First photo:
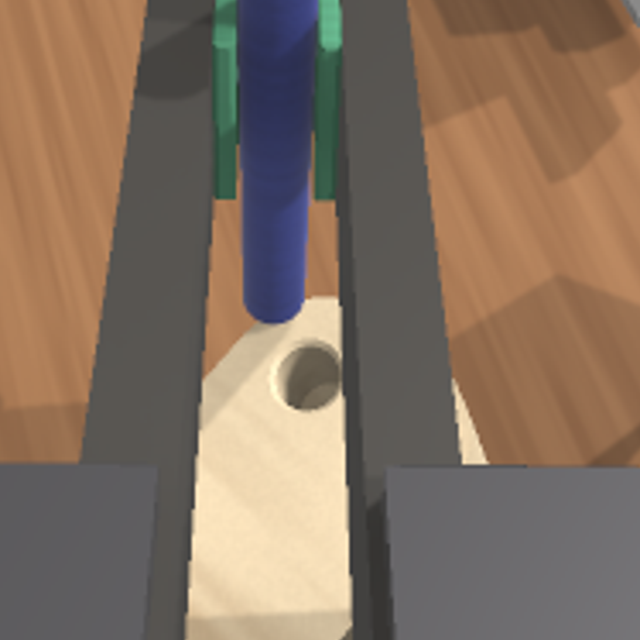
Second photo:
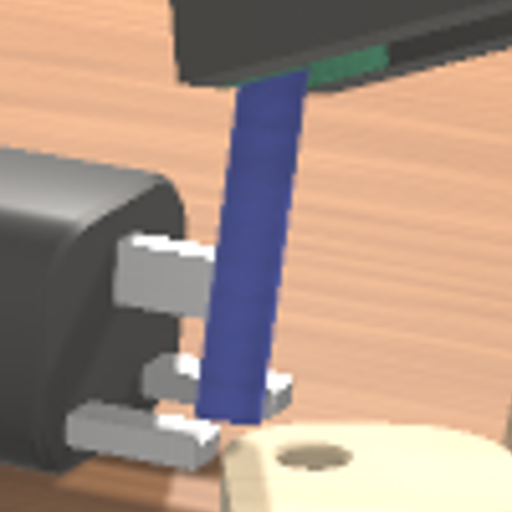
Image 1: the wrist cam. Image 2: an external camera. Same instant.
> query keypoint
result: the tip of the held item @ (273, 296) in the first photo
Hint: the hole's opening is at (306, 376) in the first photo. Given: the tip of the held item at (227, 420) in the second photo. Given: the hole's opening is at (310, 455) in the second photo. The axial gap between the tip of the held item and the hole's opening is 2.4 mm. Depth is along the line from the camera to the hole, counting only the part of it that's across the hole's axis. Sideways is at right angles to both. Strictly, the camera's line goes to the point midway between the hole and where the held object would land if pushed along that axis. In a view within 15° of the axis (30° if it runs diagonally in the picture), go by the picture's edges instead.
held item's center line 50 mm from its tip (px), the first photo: (277, 47)
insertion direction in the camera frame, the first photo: [0.20, 0.54, 0.82]
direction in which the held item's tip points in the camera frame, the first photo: [-0.03, 0.64, 0.77]
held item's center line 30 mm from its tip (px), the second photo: (264, 146)
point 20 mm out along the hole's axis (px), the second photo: (322, 280)
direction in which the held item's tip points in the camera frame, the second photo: [-0.11, 0.96, 0.25]
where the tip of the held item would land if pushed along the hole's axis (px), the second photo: (226, 440)
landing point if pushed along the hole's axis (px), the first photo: (277, 303)
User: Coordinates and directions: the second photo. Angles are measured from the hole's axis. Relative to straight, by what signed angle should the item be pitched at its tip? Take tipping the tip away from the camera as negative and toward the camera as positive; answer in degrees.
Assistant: -14°
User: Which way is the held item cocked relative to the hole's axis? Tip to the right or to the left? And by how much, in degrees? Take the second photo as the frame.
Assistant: left, 4 deg
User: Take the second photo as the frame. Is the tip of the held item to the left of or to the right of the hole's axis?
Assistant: left
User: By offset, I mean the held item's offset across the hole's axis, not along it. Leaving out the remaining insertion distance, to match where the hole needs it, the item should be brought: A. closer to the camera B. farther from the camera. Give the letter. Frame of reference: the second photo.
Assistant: A
